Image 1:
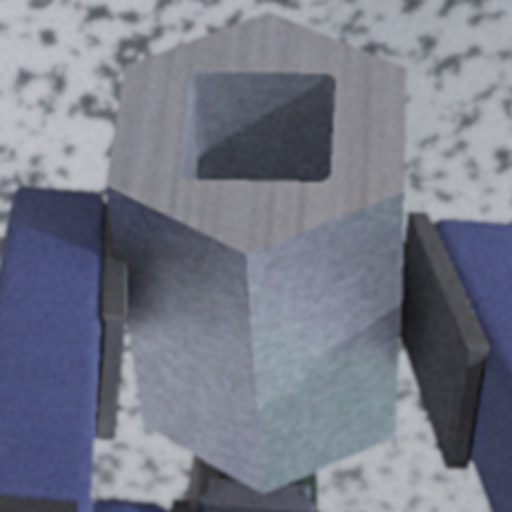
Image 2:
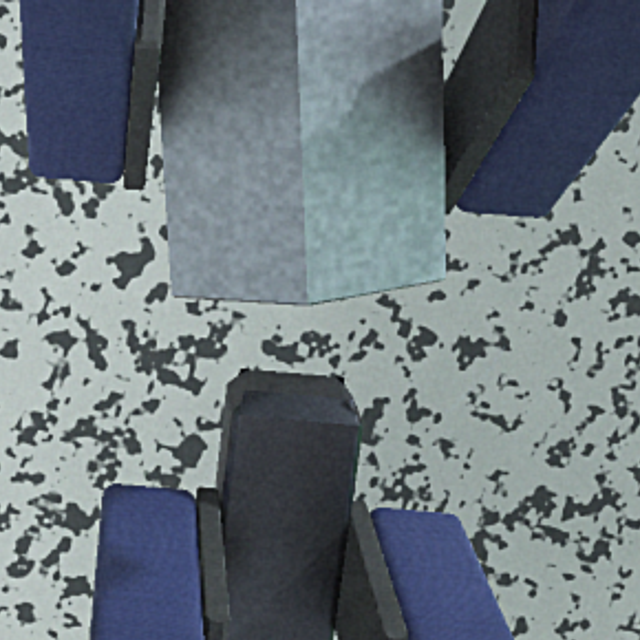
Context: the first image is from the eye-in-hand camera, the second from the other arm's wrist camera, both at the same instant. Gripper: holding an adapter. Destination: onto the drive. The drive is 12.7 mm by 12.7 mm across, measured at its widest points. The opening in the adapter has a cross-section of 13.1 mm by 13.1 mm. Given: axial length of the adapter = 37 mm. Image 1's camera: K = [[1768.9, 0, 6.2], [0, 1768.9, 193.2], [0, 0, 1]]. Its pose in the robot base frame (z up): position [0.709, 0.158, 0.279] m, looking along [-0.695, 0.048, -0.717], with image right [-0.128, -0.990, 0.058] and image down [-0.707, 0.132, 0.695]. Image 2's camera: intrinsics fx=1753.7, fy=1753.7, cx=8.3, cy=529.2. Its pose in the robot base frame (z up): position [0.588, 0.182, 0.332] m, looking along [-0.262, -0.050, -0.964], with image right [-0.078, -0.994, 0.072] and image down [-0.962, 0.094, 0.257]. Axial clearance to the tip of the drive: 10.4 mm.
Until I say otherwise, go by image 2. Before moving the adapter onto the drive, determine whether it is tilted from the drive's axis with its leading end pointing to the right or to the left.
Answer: right
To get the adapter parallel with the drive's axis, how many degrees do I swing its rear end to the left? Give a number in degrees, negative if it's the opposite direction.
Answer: -9
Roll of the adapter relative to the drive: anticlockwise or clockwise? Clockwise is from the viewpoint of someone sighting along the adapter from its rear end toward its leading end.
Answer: clockwise
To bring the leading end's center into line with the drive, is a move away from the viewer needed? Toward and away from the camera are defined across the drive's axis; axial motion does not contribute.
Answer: no
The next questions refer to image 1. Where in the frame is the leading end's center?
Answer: [272, 373]
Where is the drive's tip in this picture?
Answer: [260, 447]
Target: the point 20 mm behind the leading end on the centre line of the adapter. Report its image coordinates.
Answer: [265, 250]
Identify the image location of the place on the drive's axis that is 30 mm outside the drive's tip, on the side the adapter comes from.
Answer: [300, 271]
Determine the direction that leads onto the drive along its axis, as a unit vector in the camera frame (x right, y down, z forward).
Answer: [-0.02, 0.66, 0.75]
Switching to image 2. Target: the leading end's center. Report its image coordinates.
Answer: [306, 274]
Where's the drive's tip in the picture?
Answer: [295, 383]
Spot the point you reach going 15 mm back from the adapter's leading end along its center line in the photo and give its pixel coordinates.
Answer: [300, 118]
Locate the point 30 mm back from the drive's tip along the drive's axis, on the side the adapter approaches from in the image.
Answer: [335, 70]
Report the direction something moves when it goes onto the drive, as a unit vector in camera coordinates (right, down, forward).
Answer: [-0.07, 0.94, 0.33]
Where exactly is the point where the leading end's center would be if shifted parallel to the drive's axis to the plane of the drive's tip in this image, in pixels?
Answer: [292, 377]
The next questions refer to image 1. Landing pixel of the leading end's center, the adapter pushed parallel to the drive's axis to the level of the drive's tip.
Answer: [259, 429]
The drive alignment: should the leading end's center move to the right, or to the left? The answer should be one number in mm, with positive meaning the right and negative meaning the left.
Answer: +1
